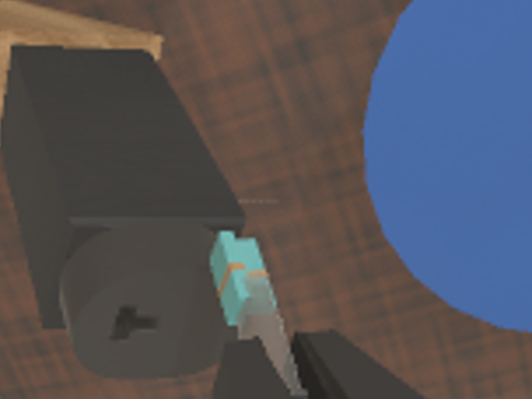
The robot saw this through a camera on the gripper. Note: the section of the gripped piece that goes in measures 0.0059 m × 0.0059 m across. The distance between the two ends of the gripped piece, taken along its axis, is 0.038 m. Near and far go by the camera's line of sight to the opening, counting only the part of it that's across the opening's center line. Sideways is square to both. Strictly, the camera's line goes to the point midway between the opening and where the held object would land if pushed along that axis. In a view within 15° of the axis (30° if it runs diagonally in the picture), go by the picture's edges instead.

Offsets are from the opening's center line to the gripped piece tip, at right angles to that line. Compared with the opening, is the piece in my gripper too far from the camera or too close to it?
It's too close to the camera.
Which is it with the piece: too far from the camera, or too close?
Too close to the camera, 9.5 mm.
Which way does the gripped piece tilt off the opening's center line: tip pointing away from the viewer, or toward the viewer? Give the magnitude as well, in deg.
11 degrees toward
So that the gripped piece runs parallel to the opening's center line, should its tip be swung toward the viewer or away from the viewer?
Away
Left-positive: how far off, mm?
-17.0 mm
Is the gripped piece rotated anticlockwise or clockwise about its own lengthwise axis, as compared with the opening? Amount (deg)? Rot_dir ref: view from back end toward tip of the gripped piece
Unclear from this view: probably between 2 degrees clockwise and 28 degrees anticlockwise. A closer look or another angle would help.
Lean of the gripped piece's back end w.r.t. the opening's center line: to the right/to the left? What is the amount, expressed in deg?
6 degrees left
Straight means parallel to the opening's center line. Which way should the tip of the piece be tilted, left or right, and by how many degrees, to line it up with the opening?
Left, 6 degrees
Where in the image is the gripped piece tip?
x=233, y=244
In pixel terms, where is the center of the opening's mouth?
x=137, y=324
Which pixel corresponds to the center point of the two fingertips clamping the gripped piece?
x=270, y=353
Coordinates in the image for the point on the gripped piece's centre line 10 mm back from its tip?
x=251, y=300
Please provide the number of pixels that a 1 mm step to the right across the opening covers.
6.9
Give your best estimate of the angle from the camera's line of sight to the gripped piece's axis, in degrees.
53
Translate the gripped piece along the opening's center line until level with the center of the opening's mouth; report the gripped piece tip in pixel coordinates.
x=226, y=230
